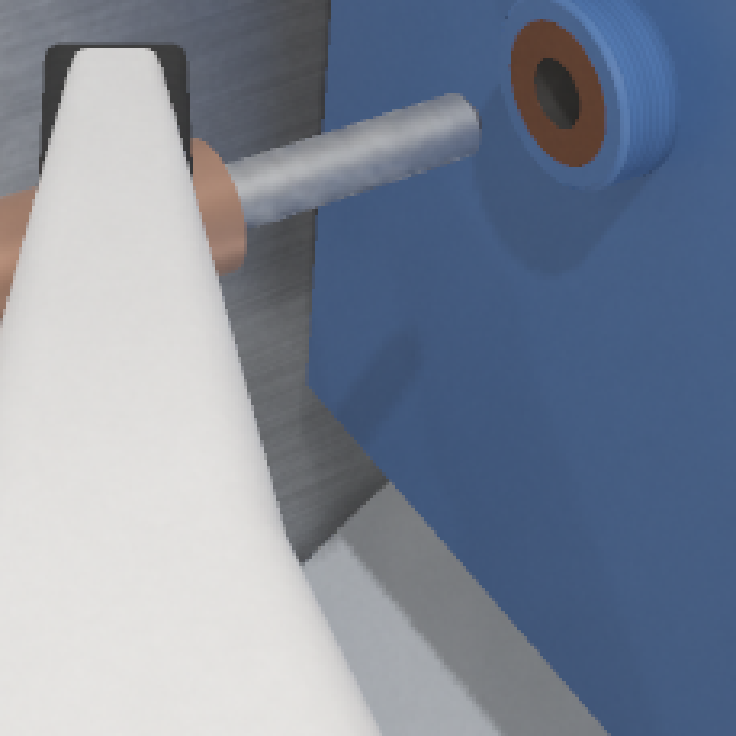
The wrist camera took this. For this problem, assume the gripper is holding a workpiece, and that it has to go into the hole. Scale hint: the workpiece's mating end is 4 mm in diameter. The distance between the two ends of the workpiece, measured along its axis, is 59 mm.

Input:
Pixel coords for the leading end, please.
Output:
(468, 122)
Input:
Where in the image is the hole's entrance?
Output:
(557, 93)
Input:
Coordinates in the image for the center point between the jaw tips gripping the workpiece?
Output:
(115, 193)
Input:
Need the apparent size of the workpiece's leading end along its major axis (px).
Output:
46
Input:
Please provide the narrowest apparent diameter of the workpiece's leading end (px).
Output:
24
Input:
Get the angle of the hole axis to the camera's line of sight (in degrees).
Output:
56.5
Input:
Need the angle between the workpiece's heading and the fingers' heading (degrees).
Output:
62.7
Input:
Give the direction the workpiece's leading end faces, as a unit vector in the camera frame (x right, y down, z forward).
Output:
[0.89, -0.25, 0.39]
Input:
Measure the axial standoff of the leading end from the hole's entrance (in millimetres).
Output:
7
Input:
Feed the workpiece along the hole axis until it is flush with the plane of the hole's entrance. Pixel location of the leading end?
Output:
(557, 93)
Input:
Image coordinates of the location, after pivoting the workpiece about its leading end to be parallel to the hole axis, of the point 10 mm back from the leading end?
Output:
(329, 167)
